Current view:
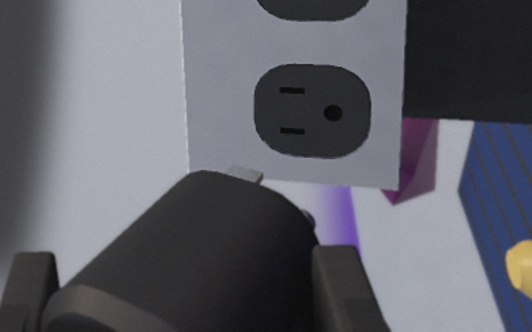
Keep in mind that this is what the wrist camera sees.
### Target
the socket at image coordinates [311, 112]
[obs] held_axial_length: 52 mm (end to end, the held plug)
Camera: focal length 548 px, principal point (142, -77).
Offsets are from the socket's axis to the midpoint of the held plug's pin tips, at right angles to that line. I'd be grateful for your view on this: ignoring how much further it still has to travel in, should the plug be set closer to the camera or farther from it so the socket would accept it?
farther
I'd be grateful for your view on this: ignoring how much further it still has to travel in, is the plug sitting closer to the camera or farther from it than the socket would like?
closer
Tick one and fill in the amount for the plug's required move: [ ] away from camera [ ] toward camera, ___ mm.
Away from camera, 10.4 mm
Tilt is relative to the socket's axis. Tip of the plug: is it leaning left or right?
Right.
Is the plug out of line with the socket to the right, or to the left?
left
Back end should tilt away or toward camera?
away
